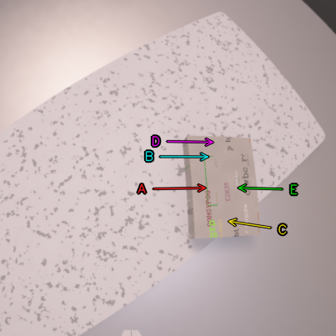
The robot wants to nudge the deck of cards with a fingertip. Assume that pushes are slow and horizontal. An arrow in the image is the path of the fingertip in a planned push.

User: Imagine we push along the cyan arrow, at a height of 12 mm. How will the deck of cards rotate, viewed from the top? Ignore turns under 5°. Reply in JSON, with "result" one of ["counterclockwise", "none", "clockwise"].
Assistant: {"result": "clockwise"}
